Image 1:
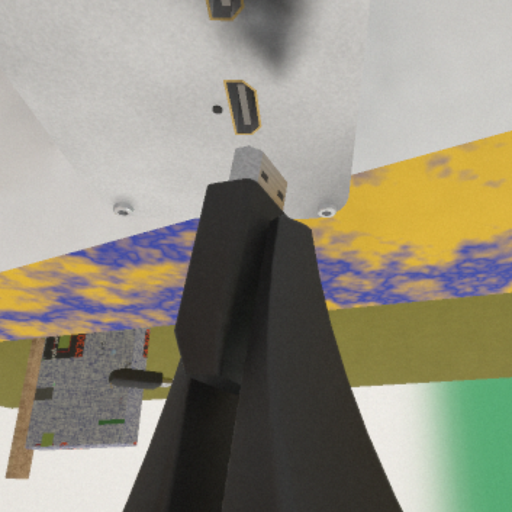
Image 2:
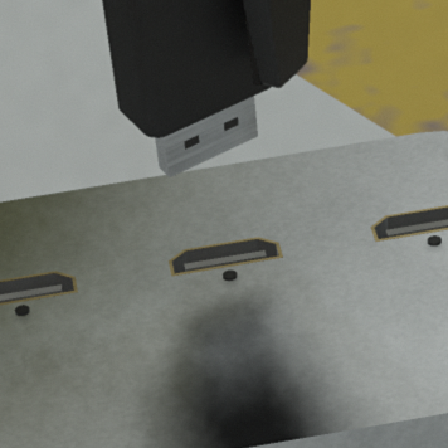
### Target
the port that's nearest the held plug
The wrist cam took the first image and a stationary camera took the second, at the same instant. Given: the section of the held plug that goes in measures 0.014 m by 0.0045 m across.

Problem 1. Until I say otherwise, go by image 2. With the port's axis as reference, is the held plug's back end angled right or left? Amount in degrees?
Right, 1 degree
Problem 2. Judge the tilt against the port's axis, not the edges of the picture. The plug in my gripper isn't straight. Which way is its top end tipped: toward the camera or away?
Toward the camera.
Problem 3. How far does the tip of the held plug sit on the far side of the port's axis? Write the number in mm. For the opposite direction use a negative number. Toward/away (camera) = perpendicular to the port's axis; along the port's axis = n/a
+4.6
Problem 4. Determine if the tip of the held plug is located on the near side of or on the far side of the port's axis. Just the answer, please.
Far side
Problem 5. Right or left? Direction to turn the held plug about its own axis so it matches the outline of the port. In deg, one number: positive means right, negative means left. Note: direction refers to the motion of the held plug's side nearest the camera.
-24
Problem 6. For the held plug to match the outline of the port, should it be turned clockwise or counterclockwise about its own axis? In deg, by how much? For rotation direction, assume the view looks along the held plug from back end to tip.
Clockwise, 24 degrees
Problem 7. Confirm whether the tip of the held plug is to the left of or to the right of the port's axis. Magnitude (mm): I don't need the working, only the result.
Left, 0.7 mm
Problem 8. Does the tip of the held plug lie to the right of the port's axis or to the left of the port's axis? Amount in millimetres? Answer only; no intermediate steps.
Left, 0.7 mm
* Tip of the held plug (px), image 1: [265, 168]
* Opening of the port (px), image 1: [244, 109]
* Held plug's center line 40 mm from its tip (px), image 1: [227, 377]
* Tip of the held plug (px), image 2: [205, 149]
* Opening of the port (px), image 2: [224, 255]
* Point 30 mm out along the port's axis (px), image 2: [199, 61]
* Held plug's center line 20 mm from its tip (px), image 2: [190, 27]
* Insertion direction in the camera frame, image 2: [0.08, 0.77, 0.64]
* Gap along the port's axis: 14.1 mm
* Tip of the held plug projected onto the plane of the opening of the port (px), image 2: [217, 236]
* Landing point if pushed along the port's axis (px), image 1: [267, 108]
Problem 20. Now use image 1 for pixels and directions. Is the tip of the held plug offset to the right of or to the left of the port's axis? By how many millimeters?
Right, 4.6 mm
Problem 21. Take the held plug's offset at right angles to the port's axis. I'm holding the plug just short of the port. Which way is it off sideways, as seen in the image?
Right.
